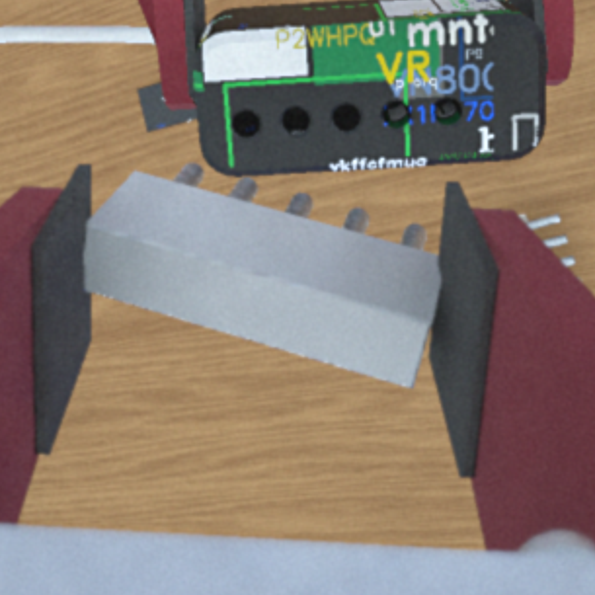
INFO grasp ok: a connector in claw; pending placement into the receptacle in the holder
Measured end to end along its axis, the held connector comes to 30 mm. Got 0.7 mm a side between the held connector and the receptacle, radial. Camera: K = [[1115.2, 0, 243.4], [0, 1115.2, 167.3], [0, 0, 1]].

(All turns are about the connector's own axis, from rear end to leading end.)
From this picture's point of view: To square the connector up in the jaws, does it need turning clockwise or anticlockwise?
anticlockwise
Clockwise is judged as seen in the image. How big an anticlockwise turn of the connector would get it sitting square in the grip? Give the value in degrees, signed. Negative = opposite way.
+8
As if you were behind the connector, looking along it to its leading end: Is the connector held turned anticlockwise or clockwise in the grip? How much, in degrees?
8° clockwise
